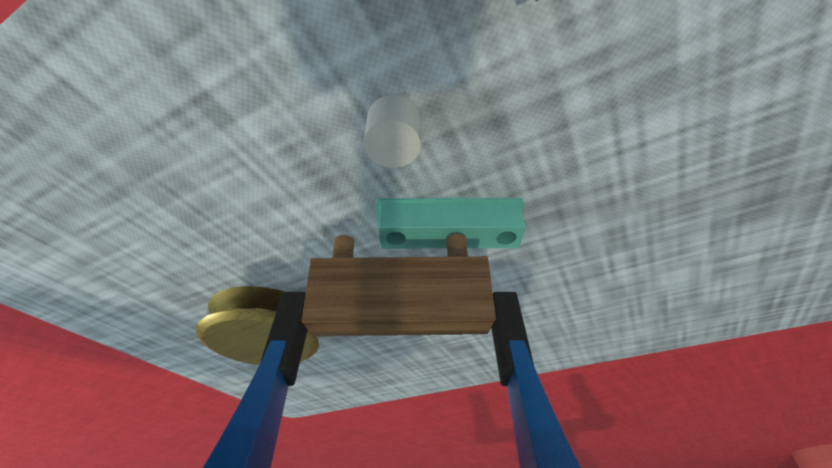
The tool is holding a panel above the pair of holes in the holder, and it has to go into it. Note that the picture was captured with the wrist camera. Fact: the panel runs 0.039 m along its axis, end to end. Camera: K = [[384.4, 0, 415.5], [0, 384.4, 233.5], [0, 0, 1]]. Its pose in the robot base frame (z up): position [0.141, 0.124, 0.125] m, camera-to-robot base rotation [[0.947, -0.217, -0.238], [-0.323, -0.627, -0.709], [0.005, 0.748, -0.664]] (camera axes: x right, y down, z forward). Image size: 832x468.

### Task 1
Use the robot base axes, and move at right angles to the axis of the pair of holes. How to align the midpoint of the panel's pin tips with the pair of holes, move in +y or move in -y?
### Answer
-y
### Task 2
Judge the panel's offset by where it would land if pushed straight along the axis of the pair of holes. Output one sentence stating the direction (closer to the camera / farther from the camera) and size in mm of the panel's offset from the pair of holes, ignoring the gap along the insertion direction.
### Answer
The panel is 2 mm closer to the camera.
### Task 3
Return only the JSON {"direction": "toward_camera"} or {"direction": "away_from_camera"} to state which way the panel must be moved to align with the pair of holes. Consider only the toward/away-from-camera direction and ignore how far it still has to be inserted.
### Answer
{"direction": "away_from_camera"}
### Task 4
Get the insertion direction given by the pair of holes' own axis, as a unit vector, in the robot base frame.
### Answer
[0.00, 0.00, -1.00]
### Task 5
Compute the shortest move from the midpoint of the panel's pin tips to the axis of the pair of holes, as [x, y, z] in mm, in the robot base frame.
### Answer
[20.3, -8.1, 0.0]
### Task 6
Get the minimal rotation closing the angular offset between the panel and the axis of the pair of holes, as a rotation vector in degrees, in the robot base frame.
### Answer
[-10, 3, 0]
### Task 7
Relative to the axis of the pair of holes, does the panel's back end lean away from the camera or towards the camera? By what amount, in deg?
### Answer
10° away
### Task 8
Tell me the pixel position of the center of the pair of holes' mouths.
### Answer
(451, 238)
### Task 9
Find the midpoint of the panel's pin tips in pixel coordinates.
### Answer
(400, 238)
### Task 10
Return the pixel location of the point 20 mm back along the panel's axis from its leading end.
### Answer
(400, 281)
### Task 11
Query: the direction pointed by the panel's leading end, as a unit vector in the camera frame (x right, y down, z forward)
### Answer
[-0.01, -0.85, 0.52]
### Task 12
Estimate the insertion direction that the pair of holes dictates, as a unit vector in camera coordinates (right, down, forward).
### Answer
[0.00, -0.75, 0.66]
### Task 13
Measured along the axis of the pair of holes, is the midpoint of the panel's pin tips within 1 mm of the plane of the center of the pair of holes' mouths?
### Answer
Yes
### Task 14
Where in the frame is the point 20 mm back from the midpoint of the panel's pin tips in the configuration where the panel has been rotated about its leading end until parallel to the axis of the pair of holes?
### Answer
(399, 277)
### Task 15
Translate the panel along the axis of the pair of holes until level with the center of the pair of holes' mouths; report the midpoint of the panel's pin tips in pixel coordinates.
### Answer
(400, 236)
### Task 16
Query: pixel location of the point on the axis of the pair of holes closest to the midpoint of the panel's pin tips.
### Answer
(451, 240)
